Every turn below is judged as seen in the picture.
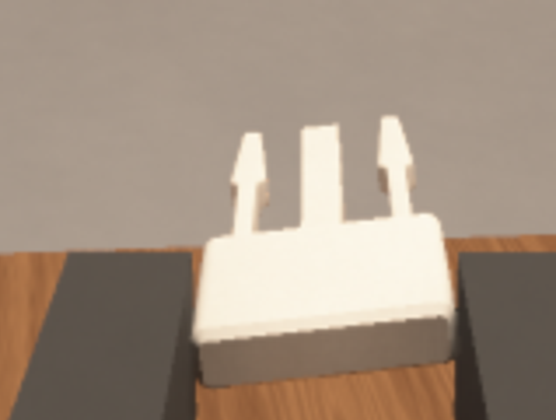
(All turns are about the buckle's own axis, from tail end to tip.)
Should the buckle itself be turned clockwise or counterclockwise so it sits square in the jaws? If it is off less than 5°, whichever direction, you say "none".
clockwise
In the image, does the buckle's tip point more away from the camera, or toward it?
away
